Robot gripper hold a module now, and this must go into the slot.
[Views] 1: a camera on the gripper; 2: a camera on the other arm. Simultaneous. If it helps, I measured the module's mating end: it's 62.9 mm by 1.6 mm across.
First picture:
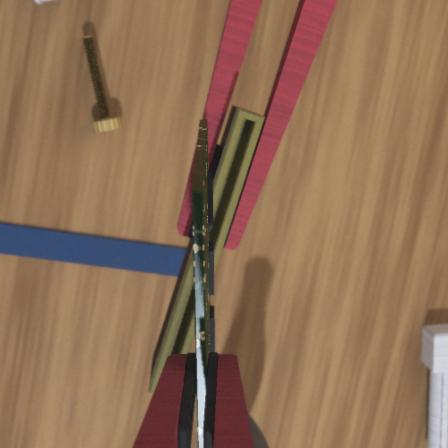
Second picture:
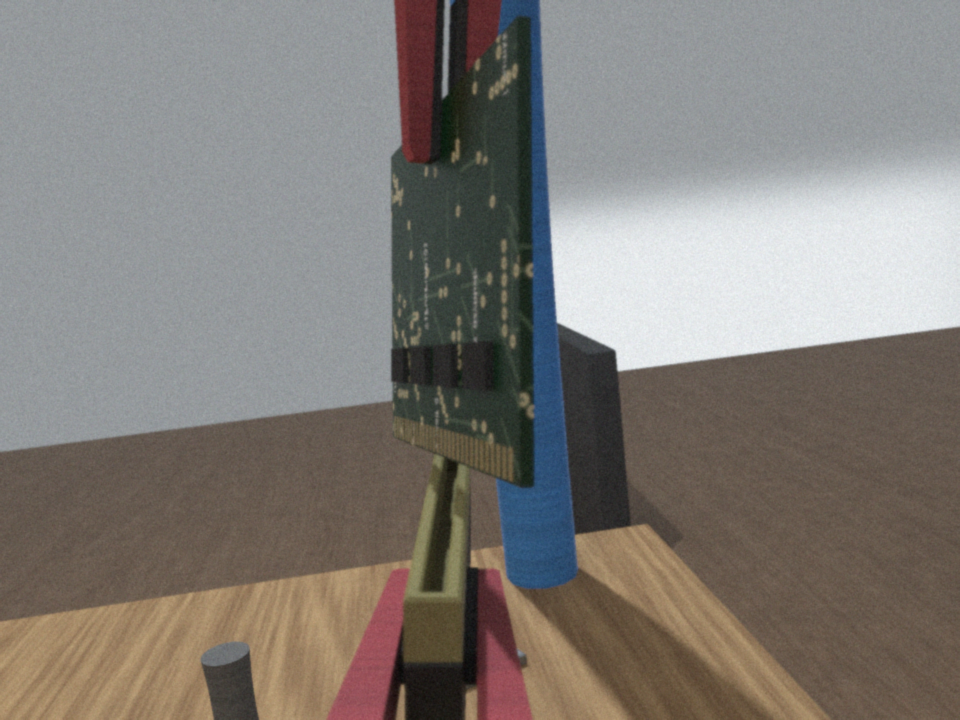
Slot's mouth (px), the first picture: (205, 257)
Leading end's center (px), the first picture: (206, 264)
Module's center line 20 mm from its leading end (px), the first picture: (204, 304)
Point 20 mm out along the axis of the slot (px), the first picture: (208, 281)
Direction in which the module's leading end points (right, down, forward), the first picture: [-0.02, -0.29, 0.96]
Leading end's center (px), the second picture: (446, 456)
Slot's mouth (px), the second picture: (446, 495)
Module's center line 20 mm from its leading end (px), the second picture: (444, 315)
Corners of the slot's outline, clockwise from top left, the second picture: (446, 439), (460, 439), (445, 590), (421, 590)
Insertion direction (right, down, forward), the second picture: [0.00, 0.99, 0.16]
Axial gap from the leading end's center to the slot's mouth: 5.6 mm
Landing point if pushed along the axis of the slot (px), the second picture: (446, 494)
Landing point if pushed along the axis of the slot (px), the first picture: (205, 258)
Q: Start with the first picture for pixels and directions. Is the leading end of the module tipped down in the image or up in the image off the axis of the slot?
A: Up
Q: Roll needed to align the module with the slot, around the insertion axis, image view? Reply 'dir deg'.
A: cw 18
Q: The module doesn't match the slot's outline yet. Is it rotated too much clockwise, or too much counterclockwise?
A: It's rotated too much counterclockwise.
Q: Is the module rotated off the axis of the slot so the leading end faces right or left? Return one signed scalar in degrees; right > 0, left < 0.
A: 2
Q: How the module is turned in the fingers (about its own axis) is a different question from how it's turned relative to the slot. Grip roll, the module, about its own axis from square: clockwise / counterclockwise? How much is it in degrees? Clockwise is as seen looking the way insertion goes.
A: 0°
